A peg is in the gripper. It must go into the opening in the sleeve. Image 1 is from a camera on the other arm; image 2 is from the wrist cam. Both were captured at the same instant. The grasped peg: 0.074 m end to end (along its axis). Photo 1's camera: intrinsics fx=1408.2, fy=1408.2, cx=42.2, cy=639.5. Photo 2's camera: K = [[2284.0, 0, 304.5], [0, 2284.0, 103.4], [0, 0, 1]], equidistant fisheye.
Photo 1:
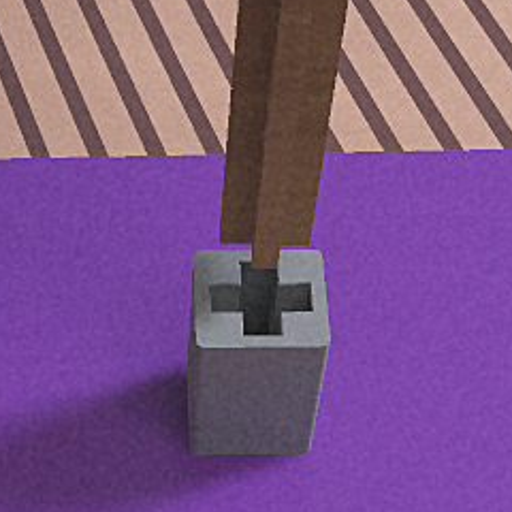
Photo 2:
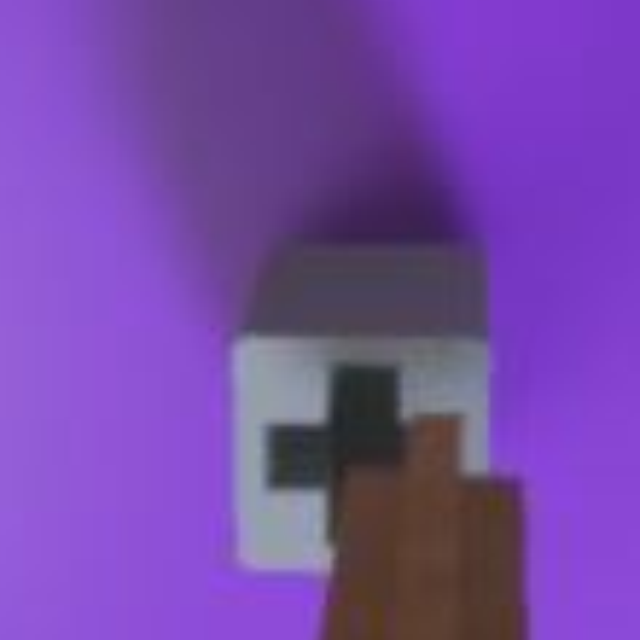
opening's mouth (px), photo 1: (260, 297)
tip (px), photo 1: (264, 235)
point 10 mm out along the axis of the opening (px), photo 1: (265, 251)
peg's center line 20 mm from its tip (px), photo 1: (276, 134)
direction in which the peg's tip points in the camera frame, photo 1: [0.05, 0.50, 0.87]
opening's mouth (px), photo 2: (361, 457)
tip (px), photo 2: (434, 495)
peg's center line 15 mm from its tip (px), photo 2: (429, 571)
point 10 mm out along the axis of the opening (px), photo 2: (355, 502)
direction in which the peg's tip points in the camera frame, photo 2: [0.08, -0.22, 0.97]
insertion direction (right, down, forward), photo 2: [0.07, -0.22, 0.97]
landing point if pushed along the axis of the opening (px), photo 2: (435, 461)
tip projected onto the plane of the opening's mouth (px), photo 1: (260, 269)
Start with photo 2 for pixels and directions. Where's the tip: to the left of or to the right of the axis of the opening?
right
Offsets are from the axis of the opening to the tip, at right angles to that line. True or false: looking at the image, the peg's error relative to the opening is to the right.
True
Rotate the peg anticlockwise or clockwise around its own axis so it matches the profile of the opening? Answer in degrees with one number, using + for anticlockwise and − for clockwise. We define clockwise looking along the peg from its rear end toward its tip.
2
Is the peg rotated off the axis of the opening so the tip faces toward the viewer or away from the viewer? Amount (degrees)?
0 degrees
